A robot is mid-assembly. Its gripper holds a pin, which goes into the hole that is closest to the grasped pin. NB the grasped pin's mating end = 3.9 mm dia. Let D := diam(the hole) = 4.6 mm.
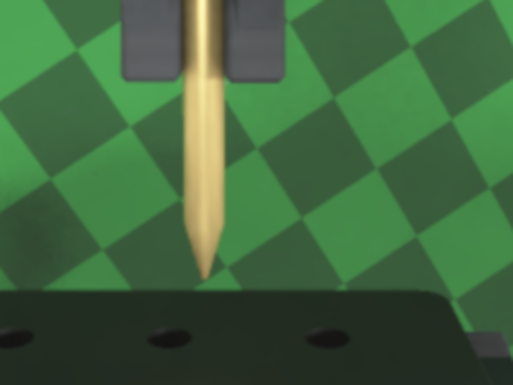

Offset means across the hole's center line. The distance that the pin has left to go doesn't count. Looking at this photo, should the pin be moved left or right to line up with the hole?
It should be moved left.
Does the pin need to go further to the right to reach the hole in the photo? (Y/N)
N
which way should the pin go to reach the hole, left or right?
left
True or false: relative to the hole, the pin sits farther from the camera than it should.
False
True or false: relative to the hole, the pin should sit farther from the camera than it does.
True
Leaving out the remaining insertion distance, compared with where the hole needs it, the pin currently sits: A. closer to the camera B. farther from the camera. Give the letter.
A
